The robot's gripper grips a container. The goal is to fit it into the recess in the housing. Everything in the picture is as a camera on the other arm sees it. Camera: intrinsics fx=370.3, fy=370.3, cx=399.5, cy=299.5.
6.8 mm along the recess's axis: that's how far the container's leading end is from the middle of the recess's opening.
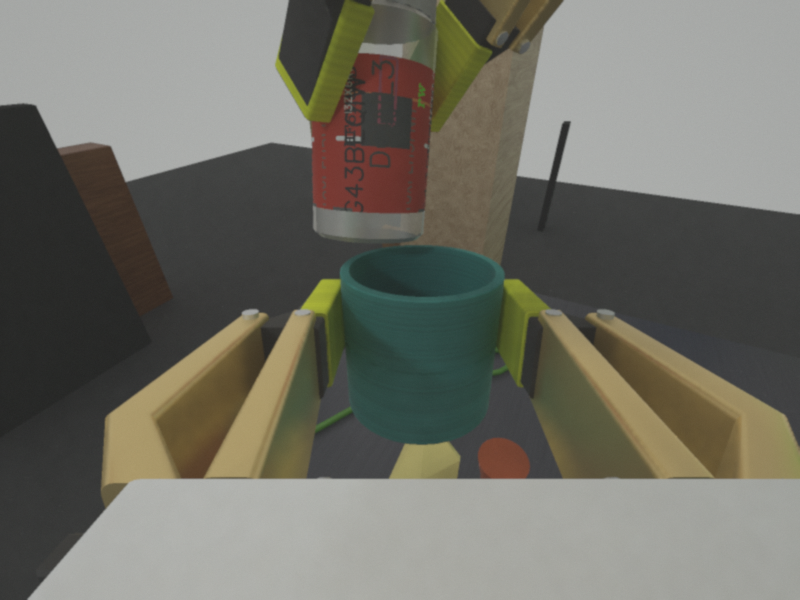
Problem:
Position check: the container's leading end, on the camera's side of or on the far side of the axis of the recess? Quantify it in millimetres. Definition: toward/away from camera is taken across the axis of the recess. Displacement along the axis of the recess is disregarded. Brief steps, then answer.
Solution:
Leading end at (369, 234), recess at (421, 267)
Gap along the axis ≈ 6.8 mm
Pushed straight in, it lands at (369, 250)
Its miss has a component of 17.3 px away from the camera
Scale that way ≈ 0.79 px/mm
Offset = 17.3 / 0.79 = 21.9 mm
=> 21.9 mm to the far side

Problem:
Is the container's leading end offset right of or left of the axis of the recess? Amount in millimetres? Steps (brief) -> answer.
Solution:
Leading end at (369, 234), recess at (421, 267)
Gap along the axis ≈ 6.8 mm
Pushed straight in, it lands at (369, 250)
Its miss has a component of 51.6 px left
Scale that way ≈ 2.5 px/mm
Offset = 51.6 / 2.5 = 20.6 mm
=> 20.6 mm left

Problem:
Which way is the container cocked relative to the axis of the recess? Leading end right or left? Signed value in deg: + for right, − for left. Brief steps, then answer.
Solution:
Leading end at (369, 234)
50 mm back along its center line: (372, 101)
If it were straight, that would be at (364, 99)
The difference has a component of 7.5 px right
At about 2.71 px/mm, that's 7.5 / 2.71 = 2.8 mm
Its back end leans asin(2.8 / 50) = 3° that way, so its leading end points left
=> -3

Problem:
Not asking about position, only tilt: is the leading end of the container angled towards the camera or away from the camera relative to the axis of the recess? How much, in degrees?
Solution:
6° towards
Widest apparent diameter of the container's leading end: 99 px
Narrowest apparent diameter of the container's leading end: 15 px
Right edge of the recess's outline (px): (493, 266)
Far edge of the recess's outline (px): (417, 246)
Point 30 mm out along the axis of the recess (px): (423, 183)
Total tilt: 7°
